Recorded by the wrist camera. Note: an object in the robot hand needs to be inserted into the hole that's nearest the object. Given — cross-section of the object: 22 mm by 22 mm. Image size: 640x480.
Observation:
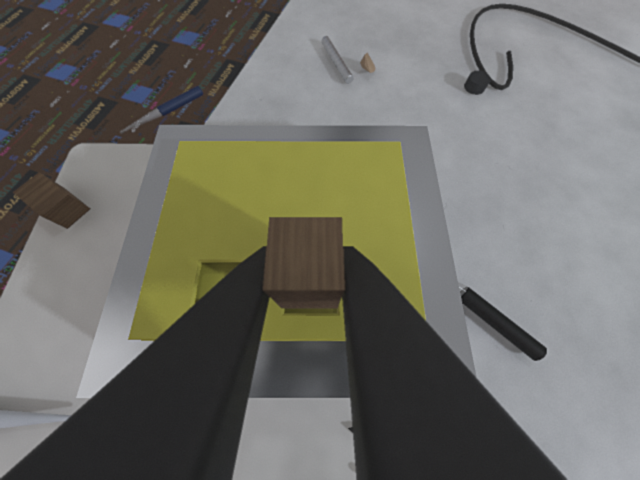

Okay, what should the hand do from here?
It's lined up and straight, so push it straight in.
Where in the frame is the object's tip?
(309, 280)
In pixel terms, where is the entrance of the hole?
(311, 286)
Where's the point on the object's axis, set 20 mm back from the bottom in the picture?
(307, 266)
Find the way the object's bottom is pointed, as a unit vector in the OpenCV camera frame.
[0.00, 0.39, 0.92]
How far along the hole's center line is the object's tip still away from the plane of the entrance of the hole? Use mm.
Hard to tell from nearly end-on: probably 4 to 17 mm. A side view would help.
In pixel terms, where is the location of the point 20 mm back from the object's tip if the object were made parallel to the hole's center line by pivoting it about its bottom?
(307, 266)
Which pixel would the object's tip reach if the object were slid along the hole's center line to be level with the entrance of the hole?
(310, 286)
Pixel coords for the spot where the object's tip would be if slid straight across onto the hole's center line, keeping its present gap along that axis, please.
(309, 280)
